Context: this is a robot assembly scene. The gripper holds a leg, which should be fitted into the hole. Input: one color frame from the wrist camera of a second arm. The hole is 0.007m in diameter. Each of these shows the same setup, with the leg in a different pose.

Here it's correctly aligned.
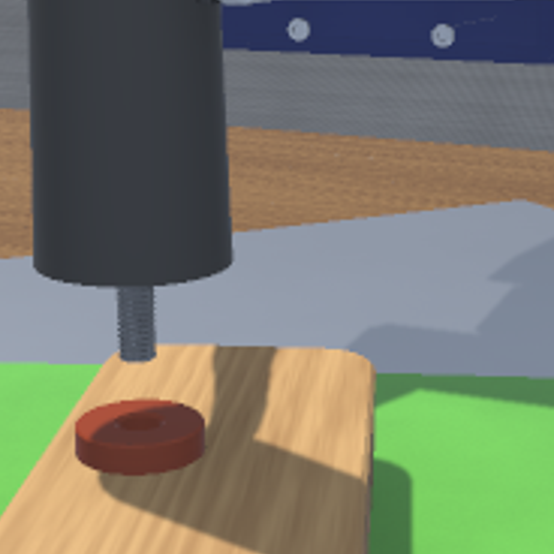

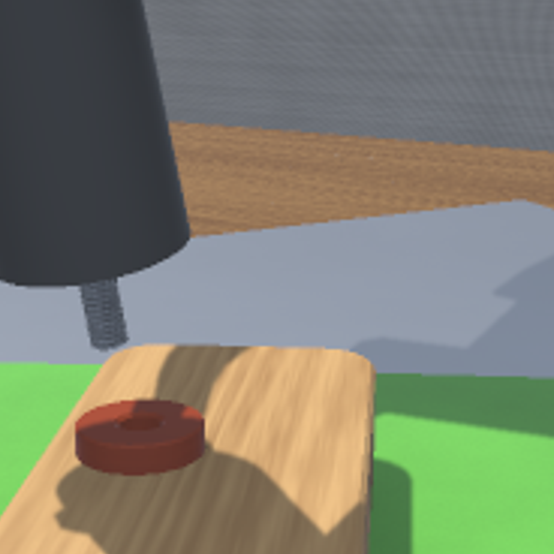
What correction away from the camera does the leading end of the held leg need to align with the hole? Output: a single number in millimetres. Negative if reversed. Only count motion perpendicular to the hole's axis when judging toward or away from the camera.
2
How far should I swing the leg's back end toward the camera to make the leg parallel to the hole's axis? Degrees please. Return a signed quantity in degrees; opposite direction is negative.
-5.1

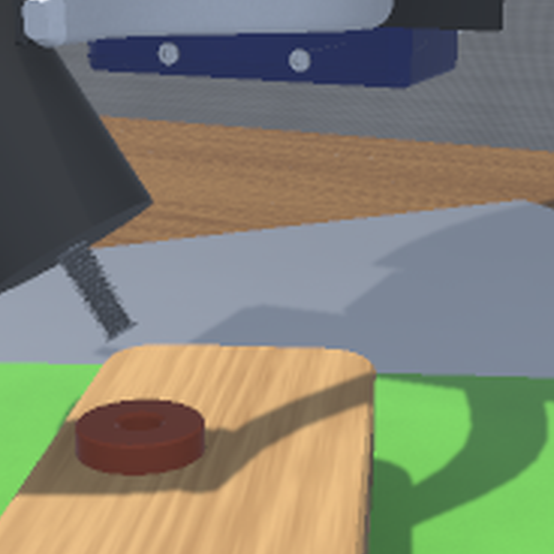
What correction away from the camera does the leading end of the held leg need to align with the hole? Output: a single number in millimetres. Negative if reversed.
-5
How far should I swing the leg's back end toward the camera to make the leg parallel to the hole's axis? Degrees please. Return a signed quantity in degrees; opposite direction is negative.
18.1

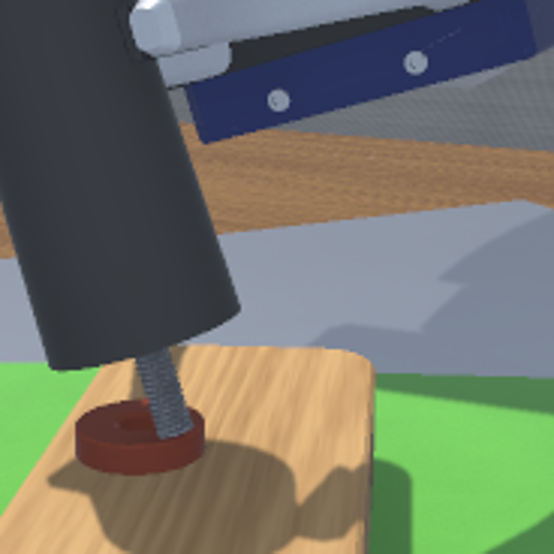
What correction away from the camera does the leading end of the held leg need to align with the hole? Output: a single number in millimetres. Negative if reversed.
7
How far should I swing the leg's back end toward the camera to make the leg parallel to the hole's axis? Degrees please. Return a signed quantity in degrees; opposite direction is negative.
7.8

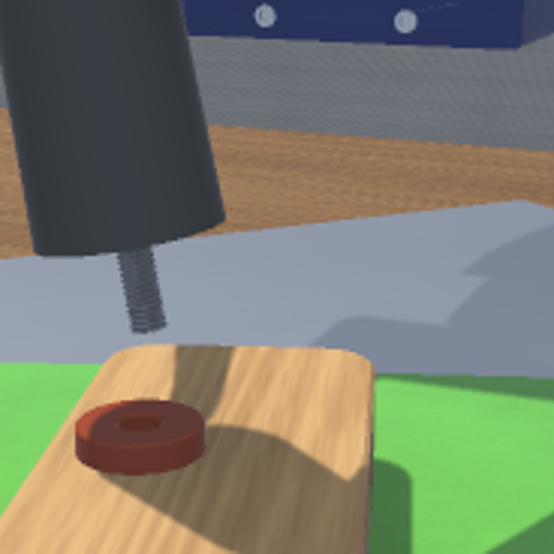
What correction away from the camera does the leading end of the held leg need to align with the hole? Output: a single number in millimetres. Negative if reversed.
-4
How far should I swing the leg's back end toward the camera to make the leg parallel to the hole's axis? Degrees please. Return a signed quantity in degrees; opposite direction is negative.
4.0

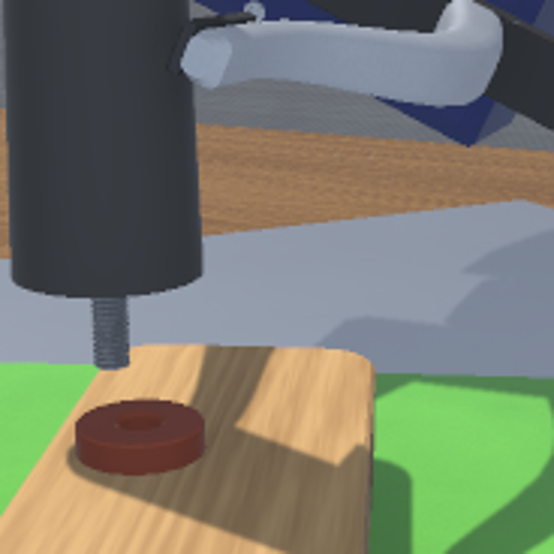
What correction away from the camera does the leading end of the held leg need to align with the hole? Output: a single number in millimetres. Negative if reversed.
-7
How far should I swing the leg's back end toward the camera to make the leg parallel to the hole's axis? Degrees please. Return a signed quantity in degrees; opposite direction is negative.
0.0

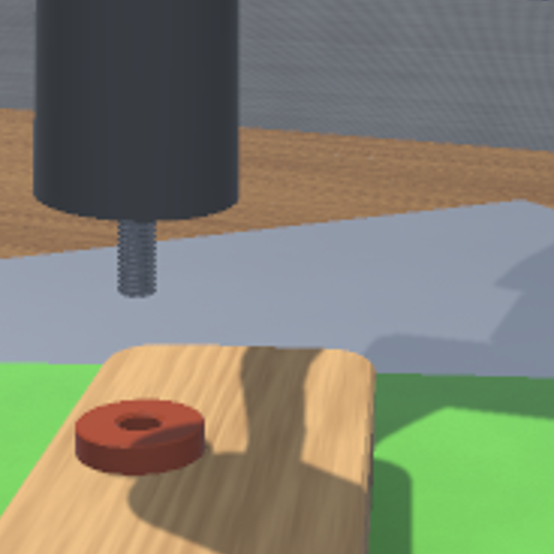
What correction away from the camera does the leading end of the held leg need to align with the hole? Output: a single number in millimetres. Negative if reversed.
3
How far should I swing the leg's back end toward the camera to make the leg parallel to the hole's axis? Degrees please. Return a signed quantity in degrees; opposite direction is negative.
-4.0

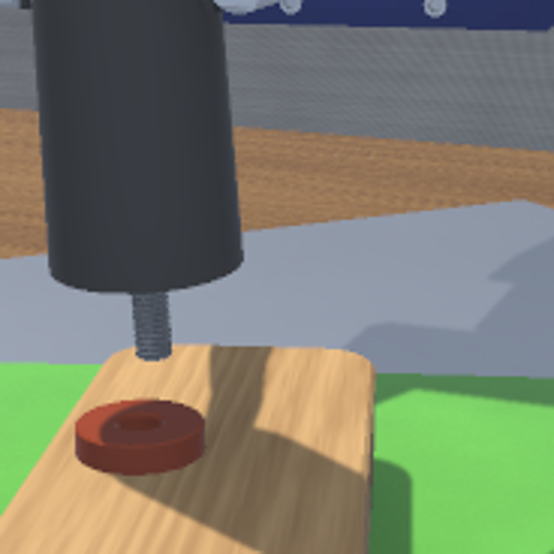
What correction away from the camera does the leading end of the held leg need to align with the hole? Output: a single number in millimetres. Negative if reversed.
-5
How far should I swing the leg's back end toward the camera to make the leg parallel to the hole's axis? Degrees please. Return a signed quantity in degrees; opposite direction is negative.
-3.0
